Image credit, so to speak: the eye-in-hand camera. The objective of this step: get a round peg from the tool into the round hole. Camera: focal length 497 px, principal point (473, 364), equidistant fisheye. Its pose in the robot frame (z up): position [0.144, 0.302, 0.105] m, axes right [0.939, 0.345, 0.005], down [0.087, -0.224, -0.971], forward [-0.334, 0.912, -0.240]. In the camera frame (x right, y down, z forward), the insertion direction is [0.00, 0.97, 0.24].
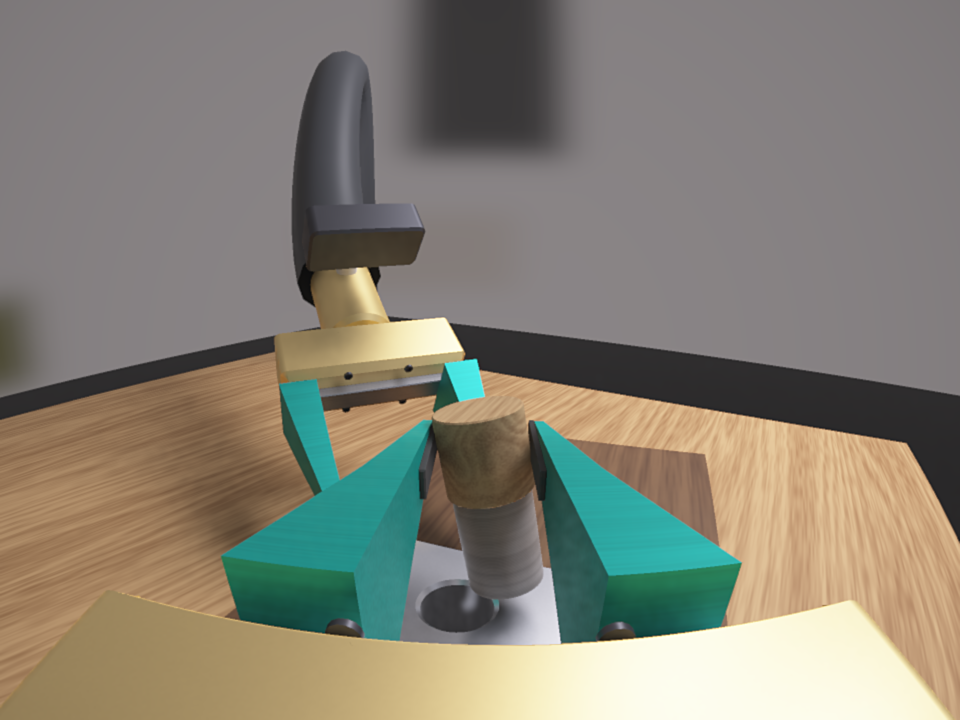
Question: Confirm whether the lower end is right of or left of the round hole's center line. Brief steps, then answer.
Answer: Lower end at (506, 577), round hole at (457, 604)
Gap along the axis ≈ 12.0 mm
Pushed straight in, it lands at (505, 602)
Its miss has a component of 48.0 px right
Scale that way ≈ 2.84 px/mm
Offset = 48.0 / 2.84 = 16.9 mm
=> right
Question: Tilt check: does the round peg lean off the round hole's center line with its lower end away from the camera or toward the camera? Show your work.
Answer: If it were straight, the round peg would be seen about 52° from end-on
It's seen about 56° from end-on
Its upper end leans 56 - 52 = 4° away from the camera, so its lower end points toward the camera
=> toward
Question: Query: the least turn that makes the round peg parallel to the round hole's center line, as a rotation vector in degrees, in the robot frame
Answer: [1, 11, 0]
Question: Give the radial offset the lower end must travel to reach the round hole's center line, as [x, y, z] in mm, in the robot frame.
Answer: [-15.6, -6.7, 0.0]
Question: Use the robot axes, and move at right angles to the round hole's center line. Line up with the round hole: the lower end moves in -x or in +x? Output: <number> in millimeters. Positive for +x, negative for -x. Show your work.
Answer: Move right ≈ -16.9 mm, along [0.95, 0.32, 0.00]
Move away from the camera ≈ -1.3 mm, along [-0.32, 0.95, 0.00]
x: -16.9 × 0.95 + -1.3 × -0.32 = -15.6 mm
=> -15.6
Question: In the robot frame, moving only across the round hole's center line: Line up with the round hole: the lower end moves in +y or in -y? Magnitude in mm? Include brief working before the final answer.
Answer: Move right ≈ -16.9 mm, along [0.95, 0.32, 0.00]
Move away from the camera ≈ -1.3 mm, along [-0.32, 0.95, 0.00]
y: -16.9 × 0.32 + -1.3 × 0.95 = -6.6 mm
=> -y, 6.6 mm
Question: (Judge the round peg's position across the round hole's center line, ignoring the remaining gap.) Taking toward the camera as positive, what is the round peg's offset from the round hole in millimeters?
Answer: -1.3 mm
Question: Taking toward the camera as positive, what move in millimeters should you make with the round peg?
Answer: 1.3 mm
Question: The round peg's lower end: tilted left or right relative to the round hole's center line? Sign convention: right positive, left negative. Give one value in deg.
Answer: 10
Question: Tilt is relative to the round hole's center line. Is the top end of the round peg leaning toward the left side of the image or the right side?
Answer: Left side
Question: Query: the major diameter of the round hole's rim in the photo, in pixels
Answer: 75 px
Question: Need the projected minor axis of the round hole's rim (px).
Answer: 48 px
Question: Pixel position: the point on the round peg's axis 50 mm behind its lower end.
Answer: (483, 442)
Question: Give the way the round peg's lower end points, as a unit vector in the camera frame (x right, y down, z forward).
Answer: [0.17, 0.97, 0.16]
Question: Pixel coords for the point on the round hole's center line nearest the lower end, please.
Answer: (456, 578)
